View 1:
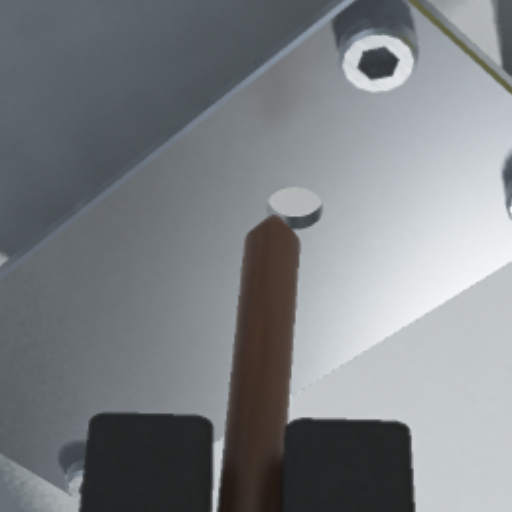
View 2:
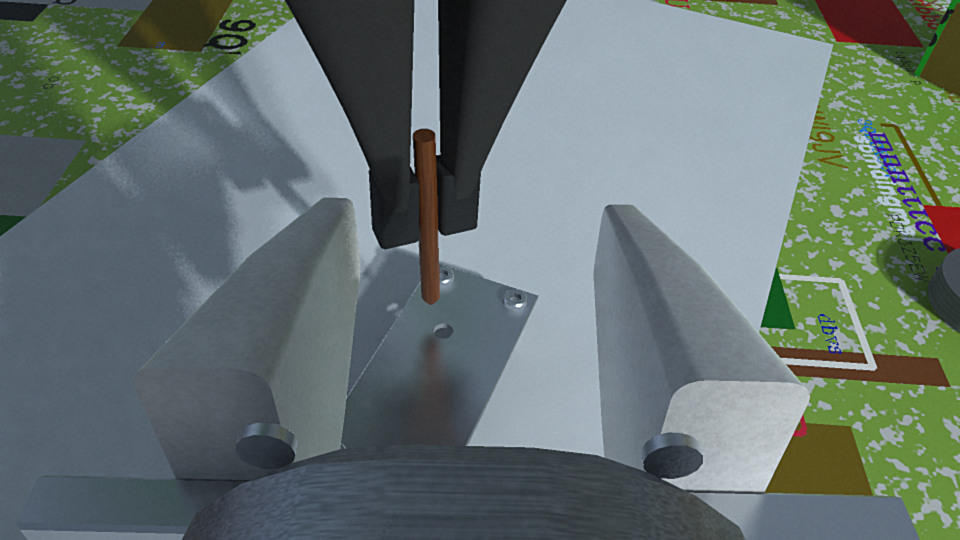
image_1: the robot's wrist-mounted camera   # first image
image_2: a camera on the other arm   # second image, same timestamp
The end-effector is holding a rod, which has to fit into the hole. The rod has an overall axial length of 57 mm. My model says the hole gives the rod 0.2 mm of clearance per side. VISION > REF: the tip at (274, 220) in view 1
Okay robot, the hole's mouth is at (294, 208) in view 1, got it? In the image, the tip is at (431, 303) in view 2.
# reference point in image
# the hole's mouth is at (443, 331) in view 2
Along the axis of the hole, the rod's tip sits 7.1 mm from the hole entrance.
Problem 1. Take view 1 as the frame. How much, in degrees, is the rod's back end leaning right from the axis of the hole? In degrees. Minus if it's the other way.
-1

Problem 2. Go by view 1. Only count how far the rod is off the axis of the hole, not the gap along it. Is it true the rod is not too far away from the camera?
Yes

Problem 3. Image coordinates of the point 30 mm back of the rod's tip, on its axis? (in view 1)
(251, 483)

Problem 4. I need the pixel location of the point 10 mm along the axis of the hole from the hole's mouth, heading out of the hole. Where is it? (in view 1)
(291, 282)

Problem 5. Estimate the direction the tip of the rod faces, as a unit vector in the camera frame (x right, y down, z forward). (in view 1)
[0.10, -0.76, 0.64]

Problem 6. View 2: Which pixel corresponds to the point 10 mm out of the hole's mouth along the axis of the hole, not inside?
(443, 307)

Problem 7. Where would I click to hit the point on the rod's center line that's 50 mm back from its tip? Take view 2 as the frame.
(425, 159)

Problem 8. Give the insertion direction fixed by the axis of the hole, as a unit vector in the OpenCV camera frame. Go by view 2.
[-0.04, 0.70, 0.72]

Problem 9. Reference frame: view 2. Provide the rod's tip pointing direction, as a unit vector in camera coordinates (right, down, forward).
[-0.02, 0.68, 0.73]

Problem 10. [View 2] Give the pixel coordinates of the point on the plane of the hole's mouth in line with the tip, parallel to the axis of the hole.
(431, 320)

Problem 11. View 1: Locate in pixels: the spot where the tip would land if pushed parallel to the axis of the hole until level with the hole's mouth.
(276, 169)

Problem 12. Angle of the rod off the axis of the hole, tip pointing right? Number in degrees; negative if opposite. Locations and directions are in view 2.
1

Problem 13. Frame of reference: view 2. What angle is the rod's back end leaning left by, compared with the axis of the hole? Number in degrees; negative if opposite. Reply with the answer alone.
1
